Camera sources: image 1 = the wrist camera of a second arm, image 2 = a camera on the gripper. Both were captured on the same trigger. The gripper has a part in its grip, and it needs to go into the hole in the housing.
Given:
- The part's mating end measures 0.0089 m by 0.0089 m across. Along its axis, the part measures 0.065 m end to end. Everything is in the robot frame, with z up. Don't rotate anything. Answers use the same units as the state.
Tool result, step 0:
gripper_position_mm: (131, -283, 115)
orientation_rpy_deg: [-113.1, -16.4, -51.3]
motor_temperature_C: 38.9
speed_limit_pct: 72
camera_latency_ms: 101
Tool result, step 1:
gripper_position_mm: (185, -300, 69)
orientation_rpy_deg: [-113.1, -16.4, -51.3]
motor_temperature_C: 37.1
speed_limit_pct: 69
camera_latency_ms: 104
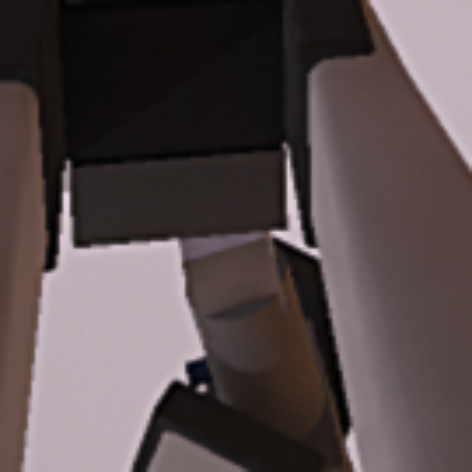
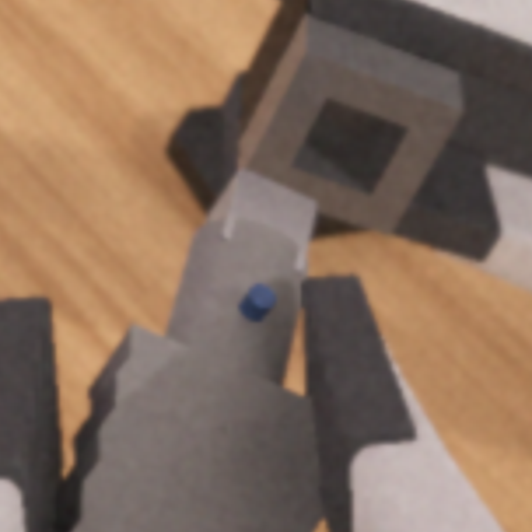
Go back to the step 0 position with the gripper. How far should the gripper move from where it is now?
(-54, 17, 46)
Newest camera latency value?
104 ms
